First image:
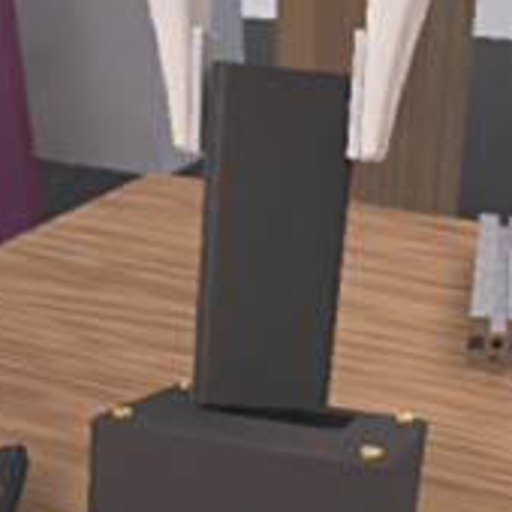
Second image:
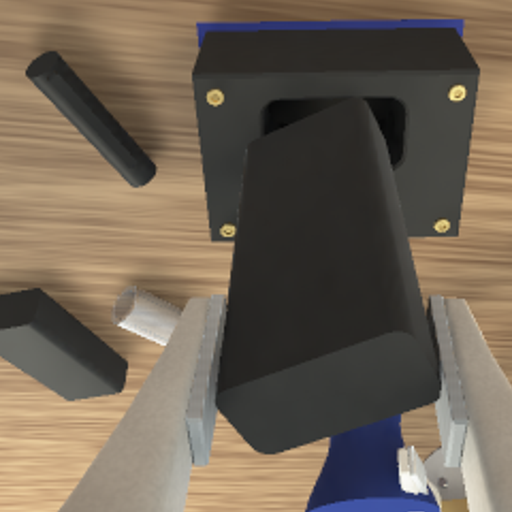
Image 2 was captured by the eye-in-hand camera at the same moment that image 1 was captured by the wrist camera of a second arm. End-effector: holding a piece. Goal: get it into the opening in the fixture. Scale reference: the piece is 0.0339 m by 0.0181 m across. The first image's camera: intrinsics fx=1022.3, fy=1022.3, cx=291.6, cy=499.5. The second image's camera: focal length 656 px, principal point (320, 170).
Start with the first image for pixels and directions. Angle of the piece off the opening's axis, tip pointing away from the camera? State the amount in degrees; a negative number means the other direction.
1
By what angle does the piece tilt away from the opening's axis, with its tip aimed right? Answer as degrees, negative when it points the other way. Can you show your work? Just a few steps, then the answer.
Tip at (258, 398)
50 mm back along its center line: (275, 194)
If it were straight, that would be at (276, 194)
The difference has a component of 0.7 px left
At about 4.18 px/mm, that's 0.7 / 4.18 = 0.2 mm
Its back end leans asin(0.2 / 50) = 0° that way
Answer: 0
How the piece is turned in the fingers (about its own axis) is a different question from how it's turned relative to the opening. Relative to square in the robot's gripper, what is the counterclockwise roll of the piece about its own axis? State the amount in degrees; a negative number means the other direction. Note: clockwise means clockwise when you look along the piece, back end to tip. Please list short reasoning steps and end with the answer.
Across its tip, its midline runs from (192, 394) to (324, 402)
Square in the fingers, that would run from (196, 389) to (322, 408)
So it's rolled about 25° counterclockwise
Answer: 25
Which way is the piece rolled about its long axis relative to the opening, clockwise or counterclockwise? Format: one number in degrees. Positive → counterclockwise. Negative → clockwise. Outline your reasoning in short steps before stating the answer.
Across its tip, its midline runs from (192, 394) to (324, 402)
Matched to the opening, that would run from (196, 389) to (322, 408)
So it's rolled about 25° counterclockwise
Answer: 25
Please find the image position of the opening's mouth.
(278, 411)
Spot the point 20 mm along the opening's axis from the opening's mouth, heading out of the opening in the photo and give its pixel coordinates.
(285, 333)
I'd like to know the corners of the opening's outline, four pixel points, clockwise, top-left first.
(195, 408), (224, 394), (357, 414), (337, 430)
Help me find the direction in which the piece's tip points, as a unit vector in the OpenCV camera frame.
[-0.09, 0.95, 0.31]
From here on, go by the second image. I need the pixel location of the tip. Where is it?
(315, 147)
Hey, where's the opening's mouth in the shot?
(334, 136)
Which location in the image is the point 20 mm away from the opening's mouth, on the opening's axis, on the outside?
(338, 178)
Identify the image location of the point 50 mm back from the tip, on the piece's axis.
(322, 279)
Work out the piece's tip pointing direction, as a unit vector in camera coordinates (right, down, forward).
[-0.03, -0.54, 0.84]
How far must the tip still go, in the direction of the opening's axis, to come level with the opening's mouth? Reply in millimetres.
2.9 mm
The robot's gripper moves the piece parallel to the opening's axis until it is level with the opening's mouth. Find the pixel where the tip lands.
(315, 142)
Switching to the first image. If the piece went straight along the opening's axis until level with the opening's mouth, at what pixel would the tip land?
(257, 409)
